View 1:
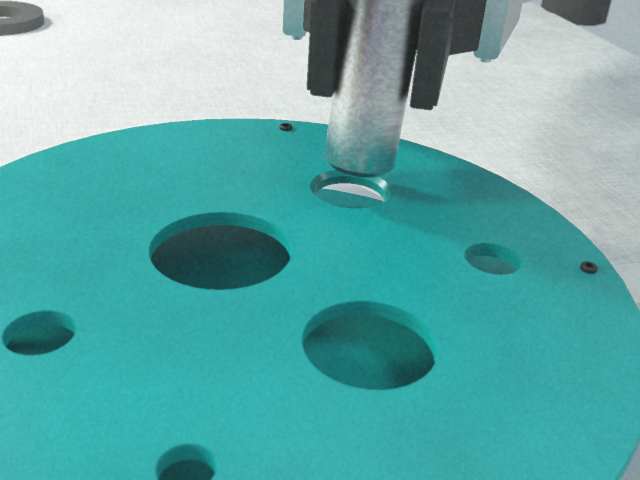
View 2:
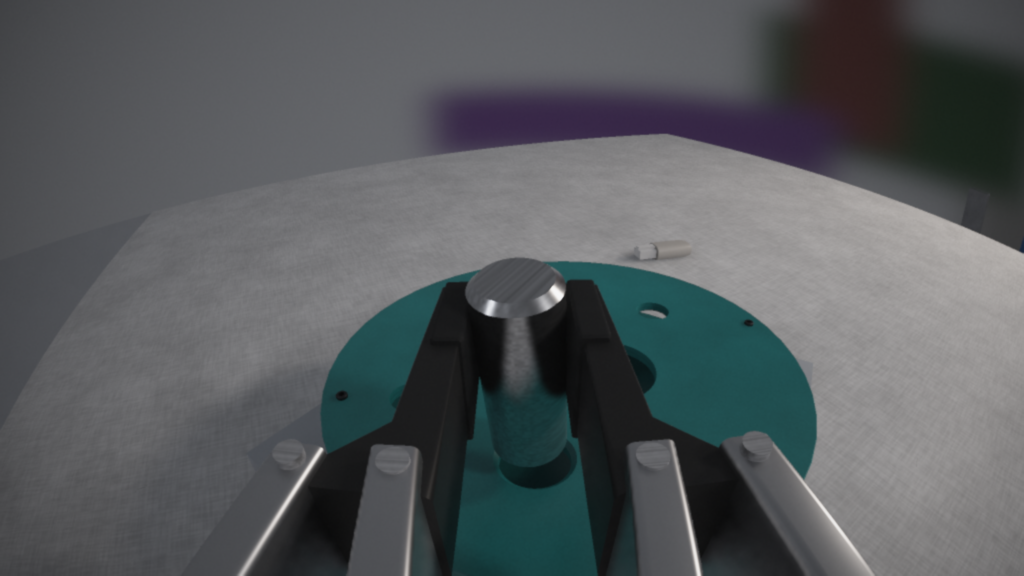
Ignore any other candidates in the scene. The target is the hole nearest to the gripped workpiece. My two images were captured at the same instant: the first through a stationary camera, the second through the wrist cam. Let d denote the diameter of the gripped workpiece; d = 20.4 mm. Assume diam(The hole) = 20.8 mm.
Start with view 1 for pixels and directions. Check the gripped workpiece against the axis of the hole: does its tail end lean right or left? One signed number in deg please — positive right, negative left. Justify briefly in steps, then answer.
Tip at [358, 166]
30 mm back along its center line: [375, 62]
If it were straight, that would be at [368, 65]
The difference has a component of 7.5 px right
At about 3.75 px/mm, that's 7.5 / 3.75 = 2.0 mm
Its tail end leans asin(2.0 / 30) = 4° that way, so its tip points left
=> 4
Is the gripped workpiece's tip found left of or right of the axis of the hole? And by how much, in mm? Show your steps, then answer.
Tip at [358, 166], hole at [350, 188]
Gap along the axis ≈ 7.1 mm
Pushed straight in, it lands at [355, 188]
Its miss has a component of 5.4 px right
Scale that way ≈ 3.43 px/mm
Offset = 5.4 / 3.43 = 1.6 mm
=> 1.6 mm right
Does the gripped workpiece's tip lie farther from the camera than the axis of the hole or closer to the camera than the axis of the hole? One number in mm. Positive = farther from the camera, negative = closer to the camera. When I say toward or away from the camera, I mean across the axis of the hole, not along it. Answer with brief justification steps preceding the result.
View 1: tip at [358, 166], hole at [350, 188]
View 2: tip at [529, 440], hole at [535, 457]
Let g be the gap along the axis, d the offset away from view 1's camera, and s the offset to the right in view 1
s ≈ 1.6 mm
In view 1 it looks 6.2 mm out along the axis: 0.88 g + 0.47 d = 6.2
In view 2 it looks 4.7 mm out along the axis: 0.67 g - 0.73 d - 0.09 s = 4.7
Solving: g = 7.1 mm, d = -0.1 mm
=> -0.1
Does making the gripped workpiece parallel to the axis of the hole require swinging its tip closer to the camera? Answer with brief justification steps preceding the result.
If it were straight, the gripped workpiece would be seen about 64° from end-on
It's seen about 71° from end-on
Its tail end leans 71 - 64 = 7° farther from the camera, so its tip points closer to the camera
=> No
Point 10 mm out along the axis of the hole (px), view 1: [353, 157]
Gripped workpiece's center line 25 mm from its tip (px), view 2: [523, 377]
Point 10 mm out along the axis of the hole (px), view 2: [535, 432]
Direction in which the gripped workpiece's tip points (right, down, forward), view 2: [0.08, 0.83, 0.55]
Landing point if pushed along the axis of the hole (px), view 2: [529, 457]
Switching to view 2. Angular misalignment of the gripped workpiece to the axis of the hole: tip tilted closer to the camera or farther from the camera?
Farther
